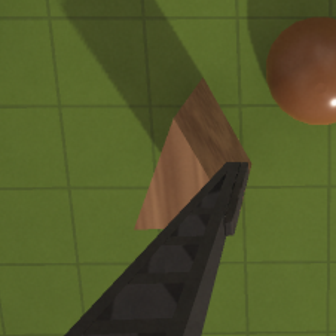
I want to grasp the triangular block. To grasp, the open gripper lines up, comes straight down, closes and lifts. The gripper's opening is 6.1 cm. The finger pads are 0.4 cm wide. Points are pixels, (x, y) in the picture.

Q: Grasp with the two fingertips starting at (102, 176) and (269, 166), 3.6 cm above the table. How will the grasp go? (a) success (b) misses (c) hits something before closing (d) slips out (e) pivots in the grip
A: a
